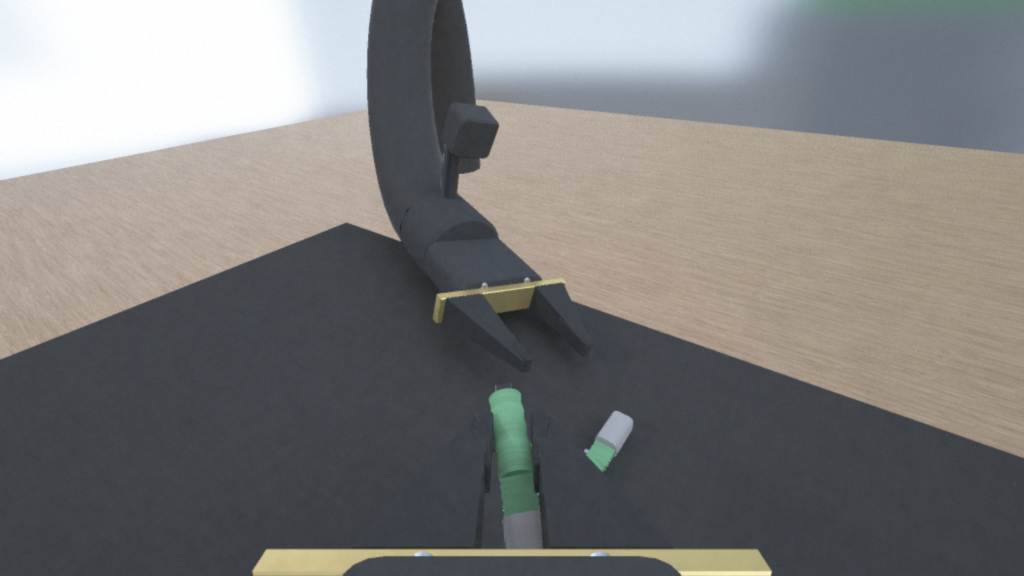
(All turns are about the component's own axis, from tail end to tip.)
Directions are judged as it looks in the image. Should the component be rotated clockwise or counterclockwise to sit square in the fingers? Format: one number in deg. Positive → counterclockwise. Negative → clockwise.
-7
